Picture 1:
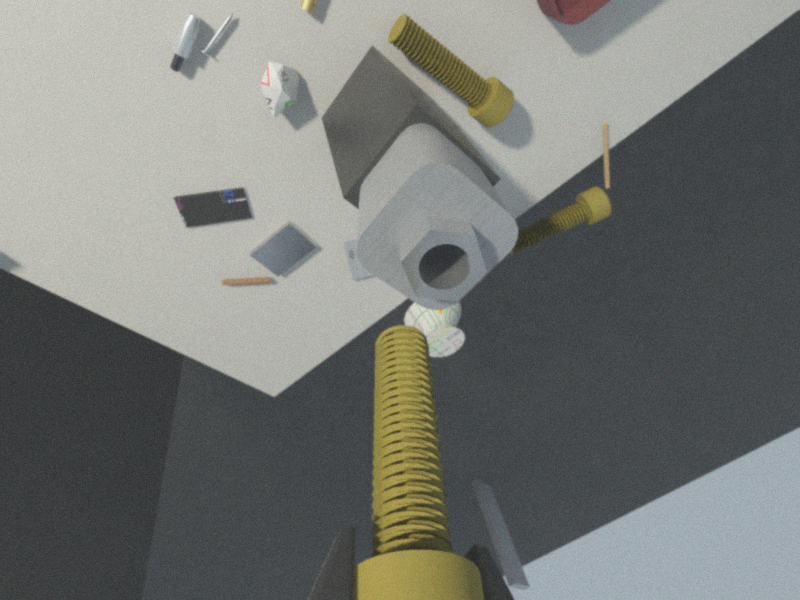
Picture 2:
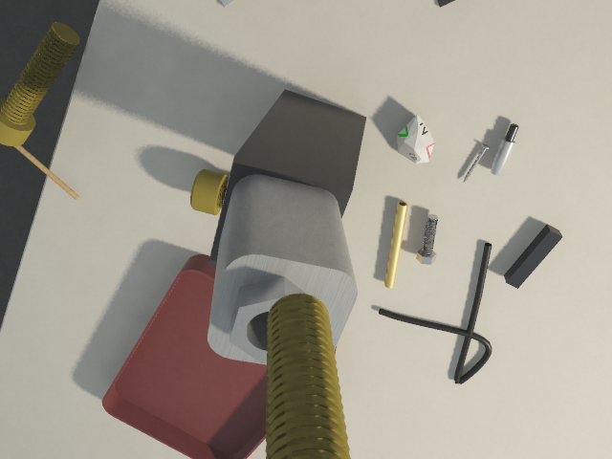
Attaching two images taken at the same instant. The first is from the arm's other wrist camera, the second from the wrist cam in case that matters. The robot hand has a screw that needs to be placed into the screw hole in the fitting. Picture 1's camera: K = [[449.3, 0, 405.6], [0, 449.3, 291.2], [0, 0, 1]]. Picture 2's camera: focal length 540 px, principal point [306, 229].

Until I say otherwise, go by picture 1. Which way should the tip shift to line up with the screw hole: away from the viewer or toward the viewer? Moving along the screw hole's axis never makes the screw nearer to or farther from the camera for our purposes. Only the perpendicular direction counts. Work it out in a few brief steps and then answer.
Picture 1: tip at [402, 344], screw hole at [444, 267]
Picture 2: tip at [298, 317], screw hole at [273, 331]
Let g be the gap along the axis, d the offset away from picture 1's camera, and s the offset to the right in picture 1
s ≈ -21.0 mm
In picture 1 it looks 23.2 mm out along the axis: 0.51 g + 0.86 d + 0.1 s = 23.2
In picture 2 it looks -4.4 mm out along the axis: 0.68 g - 0.61 d + 0.41 s = -4.4
Solving: g = 21.3 mm, d = 16.8 mm
So: Toward
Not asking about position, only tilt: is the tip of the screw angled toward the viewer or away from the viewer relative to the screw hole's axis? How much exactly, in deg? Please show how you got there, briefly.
If it were straight, the screw would be seen about 39° from end-on
It's seen about 43° from end-on
Its rear end leans 43 - 39 = 4° away from the viewer, so its tip points toward the viewer
So: Toward, 4°
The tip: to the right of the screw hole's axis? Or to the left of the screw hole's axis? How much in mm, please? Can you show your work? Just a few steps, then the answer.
Tip at [402, 344], screw hole at [444, 267]
Gap along the axis ≈ 21.2 mm
Pushed straight in, it lands at [399, 311]
Its miss has a component of 52.3 px to the left
Scale that way ≈ 2.49 px/mm
Offset = 52.3 / 2.49 = 21.0 mm
So: Left, 21.0 mm
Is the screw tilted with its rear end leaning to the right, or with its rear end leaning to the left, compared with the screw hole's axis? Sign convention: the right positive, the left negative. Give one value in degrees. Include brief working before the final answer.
Tip at [402, 344]
50 mm back along its center line: [407, 465]
If it were straight, that would be at [412, 457]
The difference has a component of 6.1 px to the left
At about 3.54 px/mm, that's 6.1 / 3.54 = 1.7 mm
Its rear end leans asin(1.7 / 50) = 2° that way, so its tip points to the right
So: -2
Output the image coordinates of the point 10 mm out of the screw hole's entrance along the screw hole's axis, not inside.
[448, 280]
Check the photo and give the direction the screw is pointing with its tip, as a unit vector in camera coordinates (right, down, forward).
[-0.04, -0.59, 0.80]
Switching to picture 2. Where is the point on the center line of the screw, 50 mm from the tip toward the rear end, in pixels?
[307, 445]
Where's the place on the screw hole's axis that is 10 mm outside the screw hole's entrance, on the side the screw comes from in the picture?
[273, 350]
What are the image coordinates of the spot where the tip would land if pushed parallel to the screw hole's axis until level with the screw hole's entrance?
[294, 276]
